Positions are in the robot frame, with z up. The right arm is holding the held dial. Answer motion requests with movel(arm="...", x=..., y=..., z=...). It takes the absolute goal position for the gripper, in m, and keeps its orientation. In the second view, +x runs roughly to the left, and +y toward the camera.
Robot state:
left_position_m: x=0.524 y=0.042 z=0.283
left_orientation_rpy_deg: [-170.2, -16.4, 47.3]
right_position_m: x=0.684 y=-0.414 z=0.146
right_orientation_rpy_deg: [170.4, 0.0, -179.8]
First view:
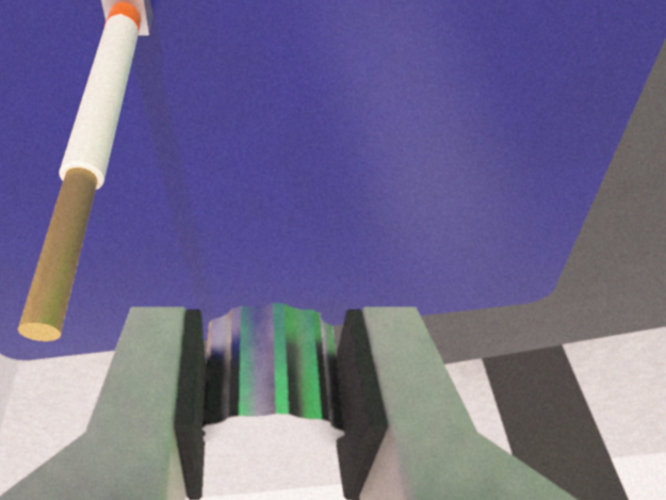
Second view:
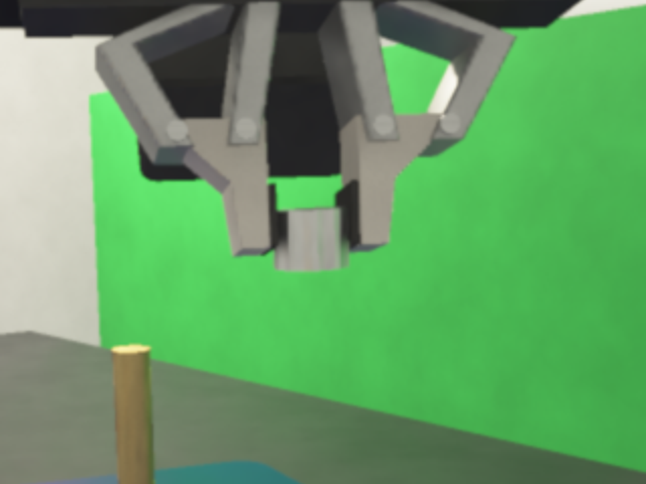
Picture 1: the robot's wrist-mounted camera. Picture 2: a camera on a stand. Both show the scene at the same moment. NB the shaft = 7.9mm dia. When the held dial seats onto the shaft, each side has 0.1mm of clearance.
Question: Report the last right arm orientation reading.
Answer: [170.4, 0.0, -179.8]
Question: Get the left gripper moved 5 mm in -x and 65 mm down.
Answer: movel(arm="left", x=0.519, y=0.042, z=0.218)
